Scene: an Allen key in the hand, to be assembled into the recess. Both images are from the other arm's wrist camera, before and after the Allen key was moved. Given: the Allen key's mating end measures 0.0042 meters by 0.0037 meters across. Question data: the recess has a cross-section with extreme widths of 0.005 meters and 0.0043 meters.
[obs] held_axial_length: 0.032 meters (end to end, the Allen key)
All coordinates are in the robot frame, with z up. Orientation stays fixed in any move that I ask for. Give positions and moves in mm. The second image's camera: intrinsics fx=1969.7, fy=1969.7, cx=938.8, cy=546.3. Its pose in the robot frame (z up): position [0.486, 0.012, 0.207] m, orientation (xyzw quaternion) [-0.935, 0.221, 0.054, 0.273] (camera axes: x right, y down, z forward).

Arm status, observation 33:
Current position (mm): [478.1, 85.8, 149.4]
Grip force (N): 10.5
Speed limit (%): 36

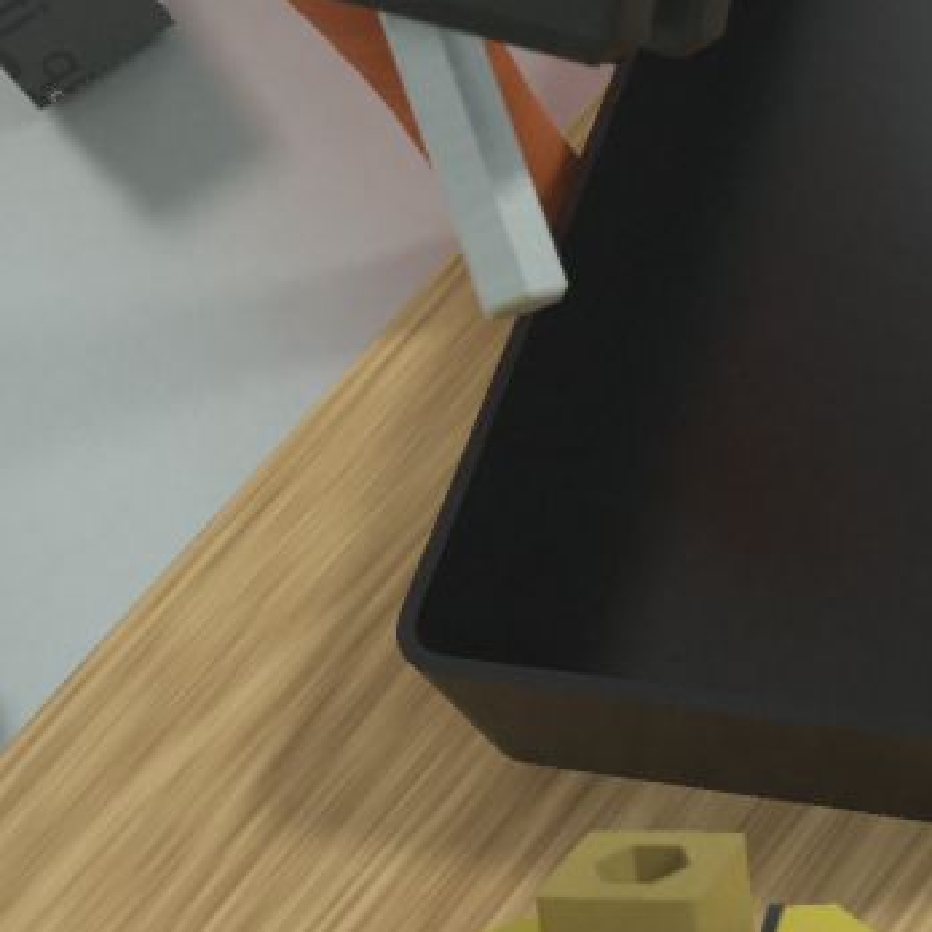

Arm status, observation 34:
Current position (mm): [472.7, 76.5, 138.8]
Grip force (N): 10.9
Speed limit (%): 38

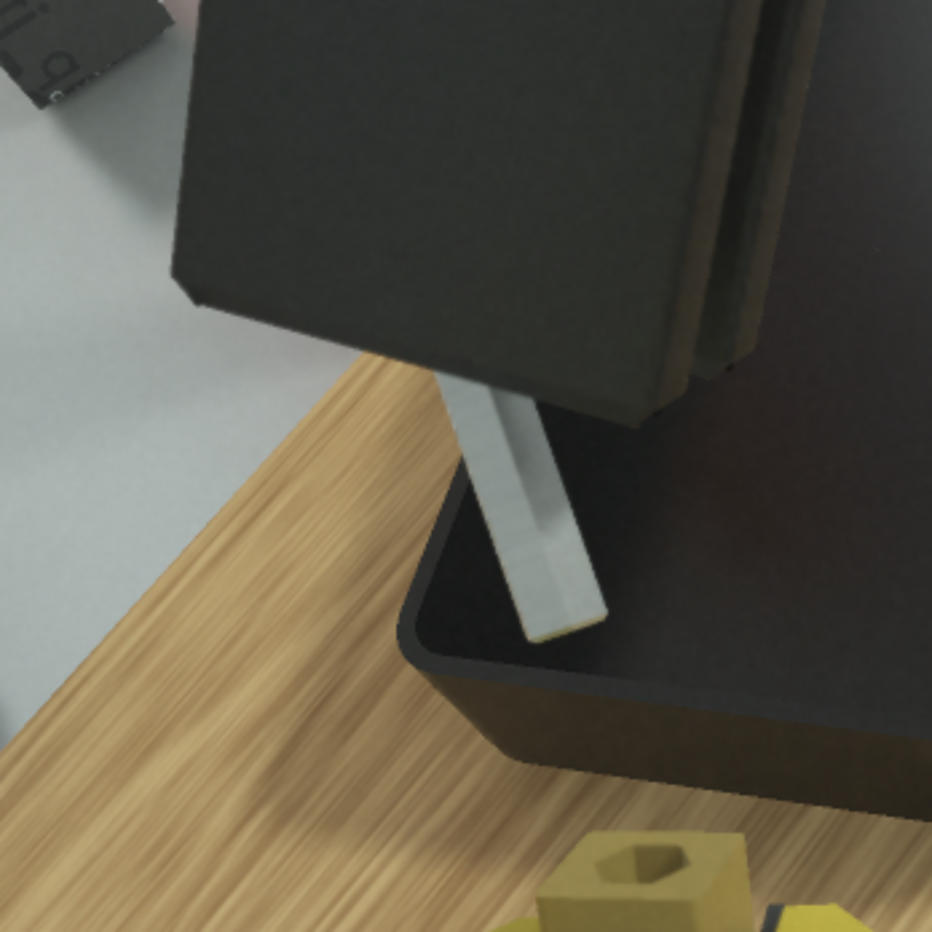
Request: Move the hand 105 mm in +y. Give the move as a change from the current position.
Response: [0.0, 105.0, 0.0]
